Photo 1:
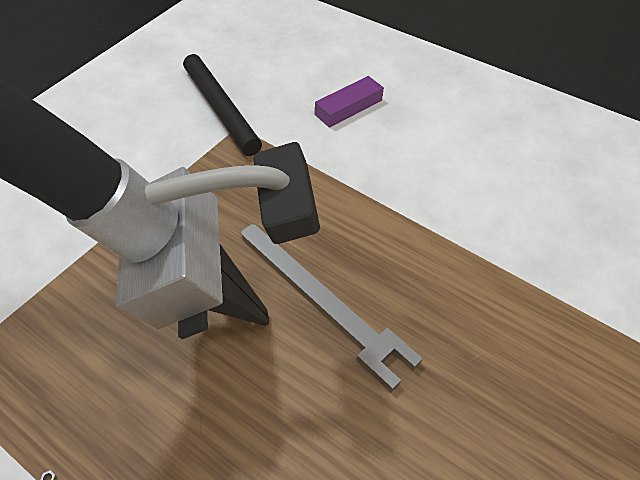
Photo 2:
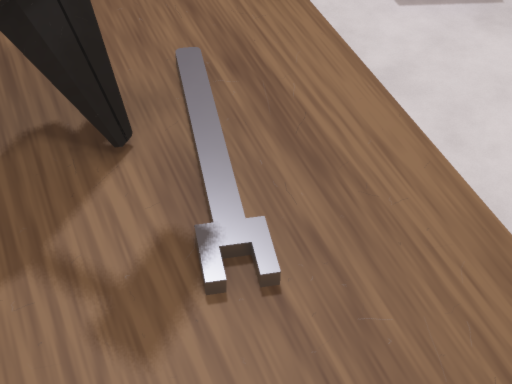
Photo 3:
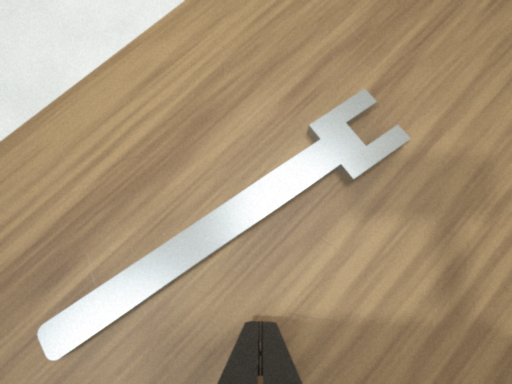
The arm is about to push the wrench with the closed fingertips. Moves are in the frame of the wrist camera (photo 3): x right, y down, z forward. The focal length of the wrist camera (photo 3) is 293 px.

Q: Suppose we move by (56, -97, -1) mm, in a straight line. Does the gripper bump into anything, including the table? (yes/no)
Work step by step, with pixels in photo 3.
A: Path of the gripper's tip: (260, 324) to (373, 129)
Height above the table: 6 mm to 31 mm
Nothing is in the way.
Answer: no

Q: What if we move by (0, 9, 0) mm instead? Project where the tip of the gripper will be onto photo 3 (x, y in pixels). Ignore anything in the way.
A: (260, 342)

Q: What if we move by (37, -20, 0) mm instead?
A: (335, 285)

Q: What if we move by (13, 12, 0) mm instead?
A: (286, 348)
